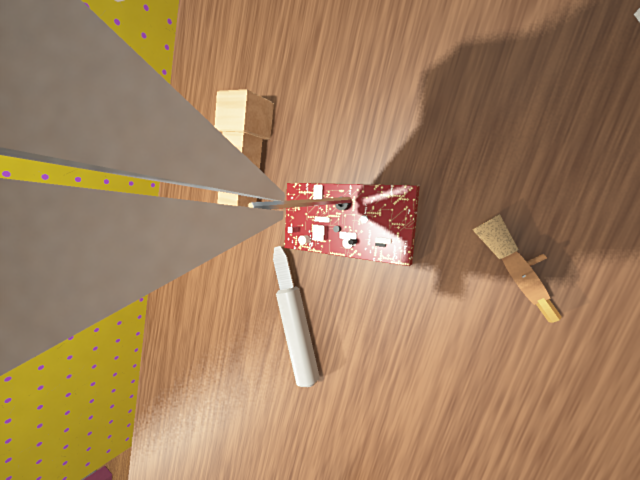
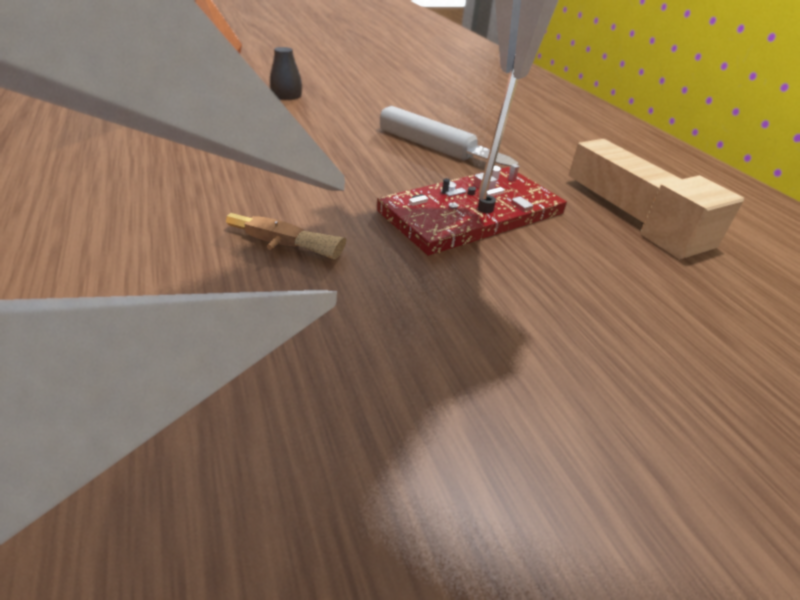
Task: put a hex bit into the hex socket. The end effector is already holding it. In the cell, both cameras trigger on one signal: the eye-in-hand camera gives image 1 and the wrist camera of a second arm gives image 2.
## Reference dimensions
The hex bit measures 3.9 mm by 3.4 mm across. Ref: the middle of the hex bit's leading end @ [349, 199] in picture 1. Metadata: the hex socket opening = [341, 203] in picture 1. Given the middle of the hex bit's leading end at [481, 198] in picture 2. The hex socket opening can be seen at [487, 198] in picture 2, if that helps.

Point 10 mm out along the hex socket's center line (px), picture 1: [333, 203]
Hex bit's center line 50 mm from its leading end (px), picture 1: [286, 204]
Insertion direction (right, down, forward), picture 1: [0.49, -0.09, 0.87]
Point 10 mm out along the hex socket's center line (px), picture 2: [491, 179]
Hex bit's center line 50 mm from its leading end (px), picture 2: [511, 84]
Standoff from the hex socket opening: 2.9 mm
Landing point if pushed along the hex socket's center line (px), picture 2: [480, 203]
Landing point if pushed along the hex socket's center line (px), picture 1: [351, 200]

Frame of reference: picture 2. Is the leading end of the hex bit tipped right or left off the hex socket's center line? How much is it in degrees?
Left, 4 degrees

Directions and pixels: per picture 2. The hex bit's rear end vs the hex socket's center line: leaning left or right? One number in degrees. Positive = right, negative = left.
4

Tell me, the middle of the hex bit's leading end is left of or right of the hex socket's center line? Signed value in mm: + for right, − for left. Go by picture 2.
-3.0

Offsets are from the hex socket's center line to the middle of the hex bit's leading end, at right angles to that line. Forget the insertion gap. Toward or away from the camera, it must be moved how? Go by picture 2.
Away from the camera

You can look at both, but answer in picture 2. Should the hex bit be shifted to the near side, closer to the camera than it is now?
No

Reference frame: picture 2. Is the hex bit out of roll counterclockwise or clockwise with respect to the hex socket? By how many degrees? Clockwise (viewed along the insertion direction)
Unclear from this view: probably between 30 degrees clockwise and 7 degrees counterclockwise. A closer look or another angle would help.

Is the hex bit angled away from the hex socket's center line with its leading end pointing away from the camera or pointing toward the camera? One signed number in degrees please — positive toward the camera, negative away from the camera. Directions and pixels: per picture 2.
11

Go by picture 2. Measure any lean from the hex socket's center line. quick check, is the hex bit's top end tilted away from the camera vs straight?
yes
